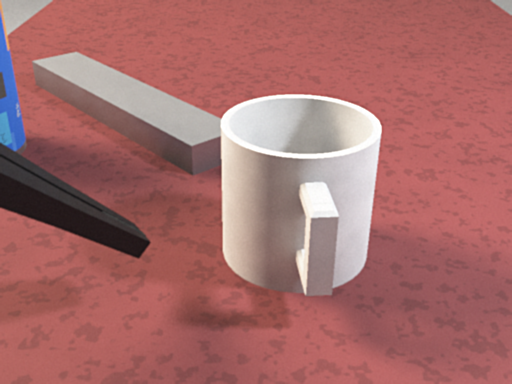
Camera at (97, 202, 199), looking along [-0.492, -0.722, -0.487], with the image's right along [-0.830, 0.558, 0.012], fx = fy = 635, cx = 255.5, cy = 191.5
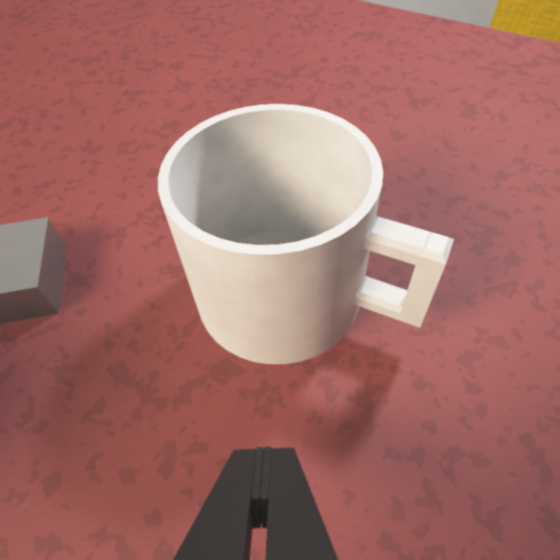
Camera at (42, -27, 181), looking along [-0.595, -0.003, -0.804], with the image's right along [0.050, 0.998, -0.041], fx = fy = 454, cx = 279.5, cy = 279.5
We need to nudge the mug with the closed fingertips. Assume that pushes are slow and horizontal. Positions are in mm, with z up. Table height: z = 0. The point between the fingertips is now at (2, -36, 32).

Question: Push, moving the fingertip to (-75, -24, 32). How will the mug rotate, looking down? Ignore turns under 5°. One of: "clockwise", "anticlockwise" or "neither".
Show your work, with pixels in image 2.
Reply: The push goes from (264, 459) to (286, 267).
In image 2, it goes mostly up.
The center of mass is at (287, 252).
The push's line passes through the center of mass.
Pushing up, through the center of mass, slides it with almost no turn.
Answer: neither

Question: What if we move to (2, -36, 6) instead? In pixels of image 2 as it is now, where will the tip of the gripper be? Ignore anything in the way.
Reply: (269, 479)

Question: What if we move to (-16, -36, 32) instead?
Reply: (263, 405)

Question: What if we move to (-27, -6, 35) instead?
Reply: (347, 366)
